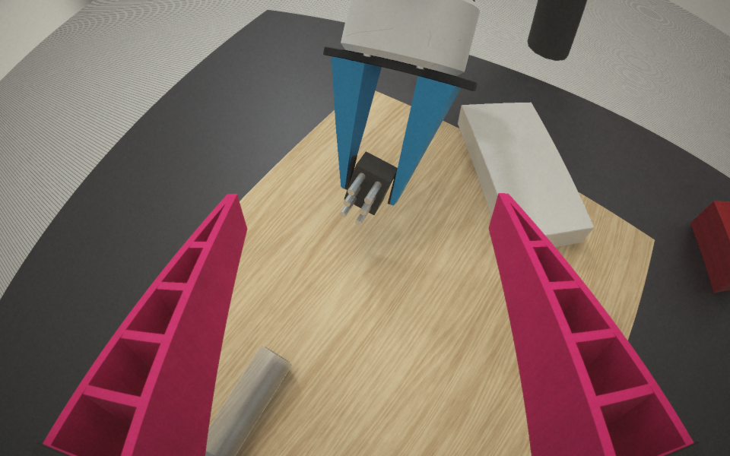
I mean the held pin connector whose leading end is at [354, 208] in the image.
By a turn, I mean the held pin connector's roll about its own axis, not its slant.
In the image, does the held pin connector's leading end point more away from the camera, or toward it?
toward
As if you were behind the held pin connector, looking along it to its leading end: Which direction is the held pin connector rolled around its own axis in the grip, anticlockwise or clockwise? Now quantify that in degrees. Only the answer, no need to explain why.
14° anticlockwise
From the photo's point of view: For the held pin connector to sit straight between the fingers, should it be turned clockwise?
no
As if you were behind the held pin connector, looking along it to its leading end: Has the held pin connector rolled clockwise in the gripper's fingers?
no
